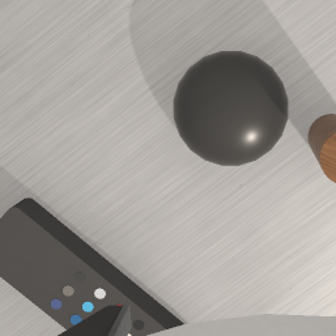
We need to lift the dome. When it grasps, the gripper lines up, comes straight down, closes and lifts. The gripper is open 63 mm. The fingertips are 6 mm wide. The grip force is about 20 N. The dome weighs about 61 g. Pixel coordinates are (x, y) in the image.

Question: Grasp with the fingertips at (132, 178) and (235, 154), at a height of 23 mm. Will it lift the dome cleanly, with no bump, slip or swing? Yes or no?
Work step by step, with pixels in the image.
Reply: Way in: a finger hits the dome at (234, 152).
Answer: No
